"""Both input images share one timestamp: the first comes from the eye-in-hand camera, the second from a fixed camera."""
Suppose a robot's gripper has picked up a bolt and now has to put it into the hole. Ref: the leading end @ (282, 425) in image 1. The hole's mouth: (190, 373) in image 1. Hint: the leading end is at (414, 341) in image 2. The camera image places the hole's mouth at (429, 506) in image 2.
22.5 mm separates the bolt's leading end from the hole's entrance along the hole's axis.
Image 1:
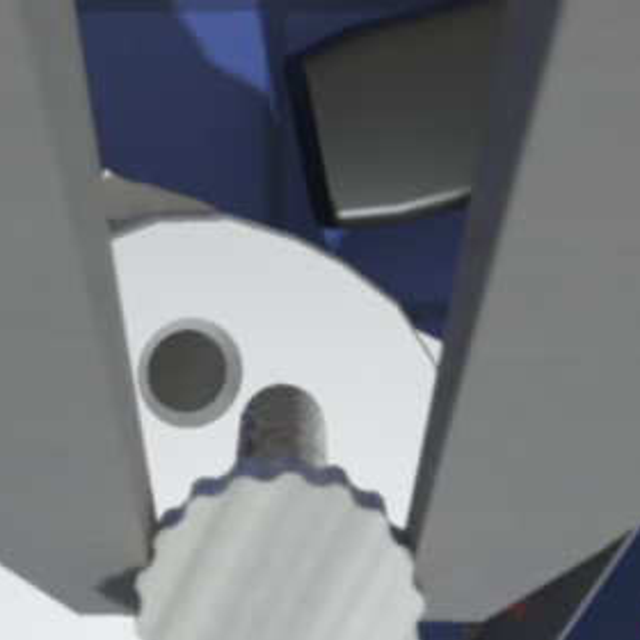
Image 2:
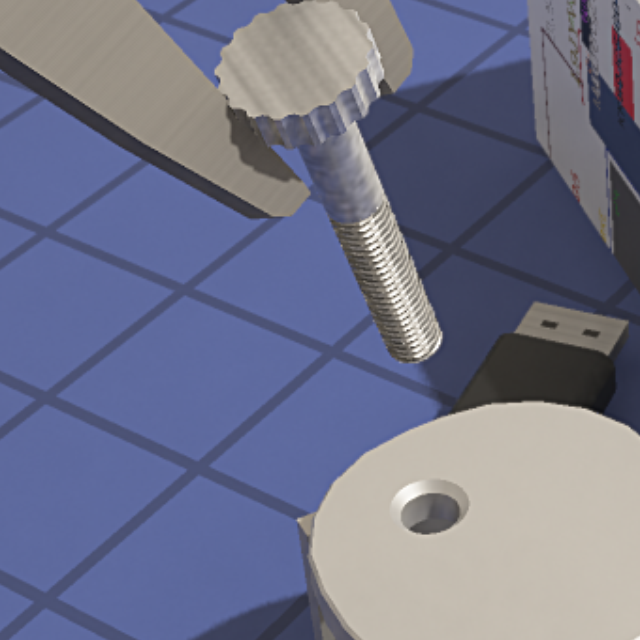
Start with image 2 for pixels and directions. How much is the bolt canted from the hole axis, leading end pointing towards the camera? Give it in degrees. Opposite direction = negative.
-14

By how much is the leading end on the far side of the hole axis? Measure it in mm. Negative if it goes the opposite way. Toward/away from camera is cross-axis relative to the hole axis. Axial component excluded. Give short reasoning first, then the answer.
Image 2: leading end at (414, 341), hole at (429, 506)
Image 1: leading end at (282, 425), hole at (190, 373)
Let g be the gap along the axis, d the offset away from image 2's camera, and s the offset to the right in image 2
s ≈ 0.3 mm
In image 2 it looks 16.9 mm out along the axis: 0.73 g + 0.68 d = 16.9
In image 1 it looks -0.5 mm across the axis (down is positive): -0.97 d + 0.24 s = -0.5
Solving: g = 22.6 mm, d = 0.6 mm
Answer: 0.6

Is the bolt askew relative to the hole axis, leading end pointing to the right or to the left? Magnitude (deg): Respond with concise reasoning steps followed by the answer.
Leading end at (414, 341)
30 mm back along its center line: (336, 157)
If it were straight, that would be at (388, 98)
The difference has a component of 57.7 px to the left
At about 10.69 px/mm, that's 57.7 / 10.69 = 5.4 mm
Its tail end leans asin(5.4 / 30) = 10° that way, so its leading end points to the right
Answer: Right, 10°
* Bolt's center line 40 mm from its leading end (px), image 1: (279, 594)
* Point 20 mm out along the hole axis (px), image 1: (262, 421)
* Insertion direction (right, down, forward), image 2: [0.01, 0.84, 0.55]
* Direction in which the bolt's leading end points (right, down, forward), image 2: [0.14, 0.65, 0.74]
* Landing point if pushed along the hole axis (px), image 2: (432, 502)
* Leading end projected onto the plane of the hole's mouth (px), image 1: (198, 371)
